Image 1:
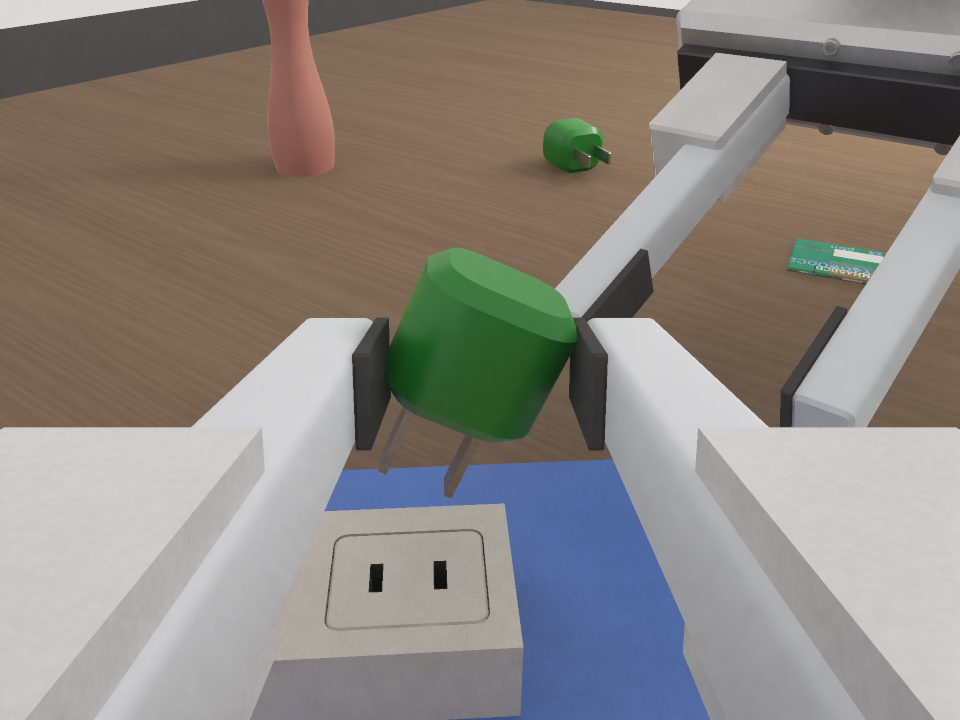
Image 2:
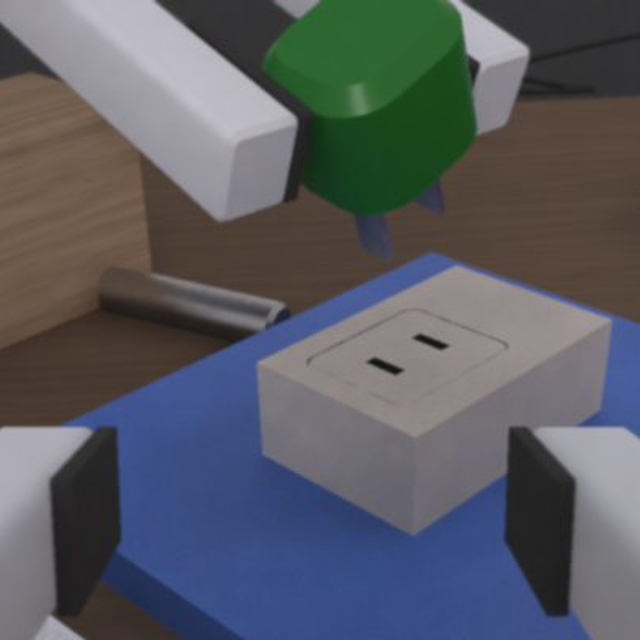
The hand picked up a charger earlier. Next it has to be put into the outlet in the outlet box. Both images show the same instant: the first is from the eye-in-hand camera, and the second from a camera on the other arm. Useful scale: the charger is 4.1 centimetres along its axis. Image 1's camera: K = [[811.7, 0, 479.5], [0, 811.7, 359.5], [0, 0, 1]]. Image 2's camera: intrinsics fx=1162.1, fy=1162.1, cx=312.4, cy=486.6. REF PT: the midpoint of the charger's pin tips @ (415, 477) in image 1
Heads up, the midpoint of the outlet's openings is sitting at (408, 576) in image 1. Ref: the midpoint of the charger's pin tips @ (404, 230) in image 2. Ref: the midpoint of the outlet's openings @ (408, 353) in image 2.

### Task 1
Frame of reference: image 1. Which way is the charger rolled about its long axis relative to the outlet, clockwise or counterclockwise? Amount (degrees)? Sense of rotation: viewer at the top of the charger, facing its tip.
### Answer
clockwise, 4 degrees
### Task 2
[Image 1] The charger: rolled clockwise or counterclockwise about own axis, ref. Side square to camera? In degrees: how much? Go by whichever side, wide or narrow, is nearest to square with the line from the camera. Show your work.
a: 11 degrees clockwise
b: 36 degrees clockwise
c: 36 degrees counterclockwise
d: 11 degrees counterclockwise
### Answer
Across its tip, its midline runs from (378, 464) to (450, 490)
Square to the camera, that would run from (380, 460) to (449, 494)
So it's rolled about 11° counterclockwise
Final answer: d
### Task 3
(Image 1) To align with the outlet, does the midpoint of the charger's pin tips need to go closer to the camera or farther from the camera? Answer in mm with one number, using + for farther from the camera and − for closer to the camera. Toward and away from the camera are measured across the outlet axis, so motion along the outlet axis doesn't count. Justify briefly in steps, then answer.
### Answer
Image 1: tip at (415, 477), outlet at (408, 576)
Image 2: tip at (404, 230), outlet at (408, 353)
Let g be the gap along the axis, d the offset away from image 1's camera, and s the offset to the right in image 1
s ≈ 2.4 mm
In image 1 it looks 17.3 mm out along the axis: 0.68 g + 0.73 d - 0.01 s = 17.3
In image 2 it looks 20.9 mm out along the axis: 0.88 g - 0.29 d - 0.37 s = 20.9
Solving: g = 24.9 mm, d = 0.5 mm
Final answer: -0.5
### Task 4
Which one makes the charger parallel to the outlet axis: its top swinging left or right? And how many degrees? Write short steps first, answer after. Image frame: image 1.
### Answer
Tip at (415, 477)
30 mm back along its center line: (482, 338)
If it were straight, that would be at (407, 336)
The difference has a component of 76.7 px right
At about 5.98 px/mm, that's 76.7 / 5.98 = 12.8 mm
Its top leans asin(12.8 / 30) = 25° that way, so its tip points left
Final answer: left, 25 degrees
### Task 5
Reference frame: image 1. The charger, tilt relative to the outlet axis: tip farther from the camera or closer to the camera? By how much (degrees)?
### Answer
closer, 7 degrees
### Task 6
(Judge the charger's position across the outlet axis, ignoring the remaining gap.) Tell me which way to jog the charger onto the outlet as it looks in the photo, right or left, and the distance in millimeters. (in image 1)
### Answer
Left, 2.4 millimeters
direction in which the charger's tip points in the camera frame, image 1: [-0.41, 0.84, 0.35]
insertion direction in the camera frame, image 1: [0.00, 0.85, 0.53]
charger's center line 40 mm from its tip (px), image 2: (358, 34)
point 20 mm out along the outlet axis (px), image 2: (410, 251)
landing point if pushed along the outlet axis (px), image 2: (402, 359)
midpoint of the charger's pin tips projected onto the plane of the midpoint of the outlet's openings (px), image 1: (420, 573)
